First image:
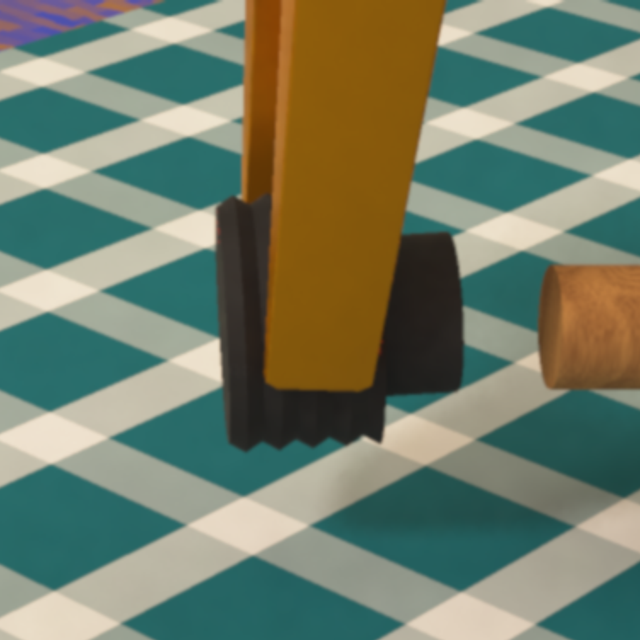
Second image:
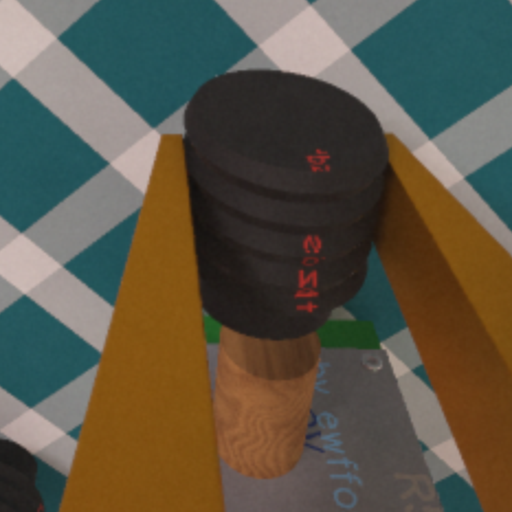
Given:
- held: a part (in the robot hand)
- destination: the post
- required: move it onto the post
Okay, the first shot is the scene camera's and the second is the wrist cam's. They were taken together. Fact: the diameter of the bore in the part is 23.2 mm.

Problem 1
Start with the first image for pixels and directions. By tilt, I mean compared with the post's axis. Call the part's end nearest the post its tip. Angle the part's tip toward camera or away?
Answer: away
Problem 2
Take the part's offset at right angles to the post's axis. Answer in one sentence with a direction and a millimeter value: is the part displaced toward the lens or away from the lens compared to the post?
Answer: It is displaced 5 mm toward the lens.
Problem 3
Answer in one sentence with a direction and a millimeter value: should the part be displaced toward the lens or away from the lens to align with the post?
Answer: It should be displaced 5 mm away from the lens.
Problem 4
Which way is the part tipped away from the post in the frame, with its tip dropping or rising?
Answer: rising
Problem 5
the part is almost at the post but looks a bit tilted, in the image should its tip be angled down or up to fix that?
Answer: its tip should be angled down.
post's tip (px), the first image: (550, 327)
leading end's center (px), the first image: (453, 312)
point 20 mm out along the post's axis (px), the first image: (434, 326)
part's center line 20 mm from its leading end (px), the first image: (335, 319)
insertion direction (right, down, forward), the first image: [1.00, 0.00, 0.05]
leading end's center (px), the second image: (262, 291)
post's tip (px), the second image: (270, 339)
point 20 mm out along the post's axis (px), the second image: (280, 267)
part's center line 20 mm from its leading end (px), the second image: (272, 205)
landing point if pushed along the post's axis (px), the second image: (254, 355)
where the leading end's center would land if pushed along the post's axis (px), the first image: (556, 312)
